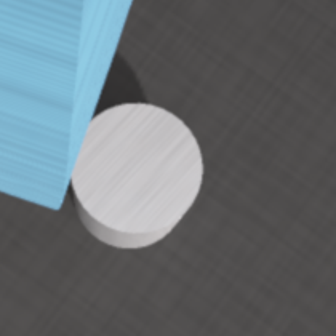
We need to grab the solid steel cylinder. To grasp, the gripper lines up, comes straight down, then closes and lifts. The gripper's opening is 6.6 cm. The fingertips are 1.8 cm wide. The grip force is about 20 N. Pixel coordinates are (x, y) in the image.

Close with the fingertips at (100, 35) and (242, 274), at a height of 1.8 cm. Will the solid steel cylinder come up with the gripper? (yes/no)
yes
